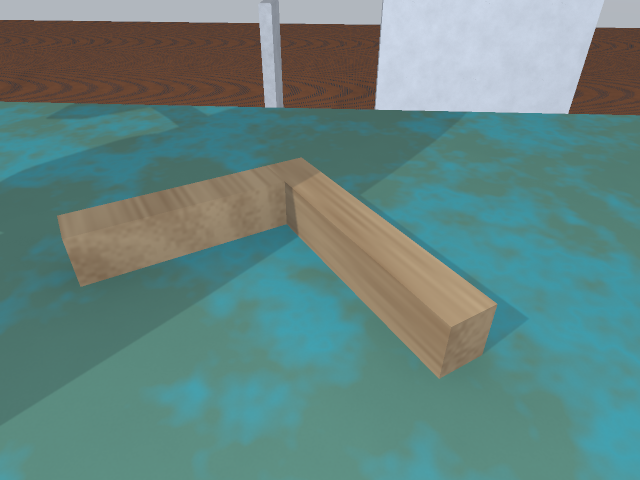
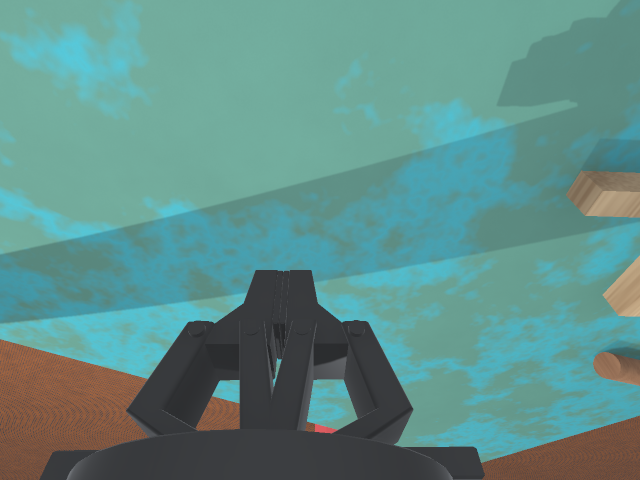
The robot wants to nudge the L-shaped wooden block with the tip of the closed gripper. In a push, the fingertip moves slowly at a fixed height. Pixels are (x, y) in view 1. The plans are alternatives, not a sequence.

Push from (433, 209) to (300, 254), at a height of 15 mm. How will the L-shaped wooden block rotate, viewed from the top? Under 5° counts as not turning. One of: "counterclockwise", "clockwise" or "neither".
clockwise

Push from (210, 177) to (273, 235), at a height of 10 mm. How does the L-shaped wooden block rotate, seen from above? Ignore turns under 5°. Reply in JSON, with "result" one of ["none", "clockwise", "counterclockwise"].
{"result": "none"}

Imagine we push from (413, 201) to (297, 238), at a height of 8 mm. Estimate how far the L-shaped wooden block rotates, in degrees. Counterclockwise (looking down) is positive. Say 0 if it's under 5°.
0

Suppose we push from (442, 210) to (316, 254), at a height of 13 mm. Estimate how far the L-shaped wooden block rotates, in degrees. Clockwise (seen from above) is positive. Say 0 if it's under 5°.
15

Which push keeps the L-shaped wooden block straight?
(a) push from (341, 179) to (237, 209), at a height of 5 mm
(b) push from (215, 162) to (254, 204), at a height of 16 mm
(b)

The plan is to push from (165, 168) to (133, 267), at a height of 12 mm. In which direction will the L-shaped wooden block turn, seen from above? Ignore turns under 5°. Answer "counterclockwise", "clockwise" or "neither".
counterclockwise

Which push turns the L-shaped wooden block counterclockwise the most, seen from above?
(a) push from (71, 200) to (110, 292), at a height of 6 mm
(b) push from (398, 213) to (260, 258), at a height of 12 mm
(a)
